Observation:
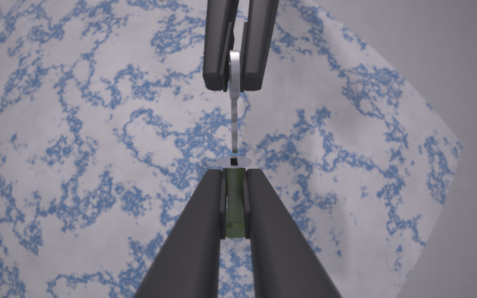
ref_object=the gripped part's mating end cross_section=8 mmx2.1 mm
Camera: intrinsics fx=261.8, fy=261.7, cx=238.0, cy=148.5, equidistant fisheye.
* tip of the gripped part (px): [234, 152]
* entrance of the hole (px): [234, 161]
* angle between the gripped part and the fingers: 45 deg
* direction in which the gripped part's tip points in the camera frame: [0.01, 0.94, 0.35]
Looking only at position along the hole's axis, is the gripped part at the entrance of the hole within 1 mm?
yes
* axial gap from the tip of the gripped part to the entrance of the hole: 0 mm
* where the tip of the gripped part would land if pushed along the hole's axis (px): [234, 152]
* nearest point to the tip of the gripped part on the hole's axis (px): [234, 161]
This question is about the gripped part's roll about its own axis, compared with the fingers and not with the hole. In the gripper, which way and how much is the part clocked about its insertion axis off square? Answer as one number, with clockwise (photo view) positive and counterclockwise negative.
-13°
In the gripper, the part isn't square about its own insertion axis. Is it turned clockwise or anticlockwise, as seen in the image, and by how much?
anticlockwise, 13°
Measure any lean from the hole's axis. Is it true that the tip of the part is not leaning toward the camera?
Yes
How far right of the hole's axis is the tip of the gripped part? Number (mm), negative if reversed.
0
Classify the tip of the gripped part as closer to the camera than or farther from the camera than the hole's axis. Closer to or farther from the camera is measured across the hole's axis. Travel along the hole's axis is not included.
farther
